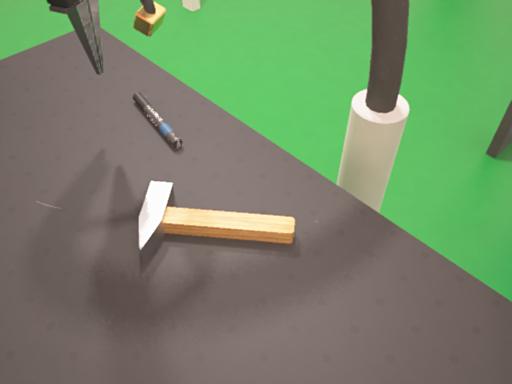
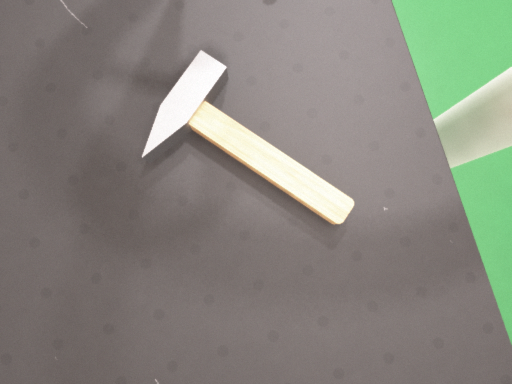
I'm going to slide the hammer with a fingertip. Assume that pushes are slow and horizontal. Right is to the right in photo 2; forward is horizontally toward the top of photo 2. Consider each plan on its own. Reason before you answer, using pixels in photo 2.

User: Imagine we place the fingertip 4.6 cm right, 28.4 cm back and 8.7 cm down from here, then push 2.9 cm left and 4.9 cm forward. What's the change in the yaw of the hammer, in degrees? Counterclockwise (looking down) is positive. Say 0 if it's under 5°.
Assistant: Center of mass: (195, 108)
Path: (248, 181) to (217, 129)
Looking along the push, its line passes 0.8 cm right of the center of mass.
Pushing on the right turns it counterclockwise.
Answer: 21

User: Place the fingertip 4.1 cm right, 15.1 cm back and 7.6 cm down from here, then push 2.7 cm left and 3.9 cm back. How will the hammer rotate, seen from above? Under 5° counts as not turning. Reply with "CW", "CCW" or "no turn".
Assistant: Center of mass: (195, 108)
Path: (242, 37) to (212, 78)
The line of the push goes through the center of mass.
That leaves almost no lever to turn it.
Answer: no turn

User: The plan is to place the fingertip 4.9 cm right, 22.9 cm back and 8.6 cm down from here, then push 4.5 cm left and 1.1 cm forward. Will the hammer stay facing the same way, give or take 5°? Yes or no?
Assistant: Center of mass: (195, 108)
Path: (251, 121) to (202, 110)
The line of the push goes through the center of mass.
The fingertip meets that side 70° from head-on, so it slides along it, and the force ends up left of the center of mass.
That turns it clockwise.
Answer: No
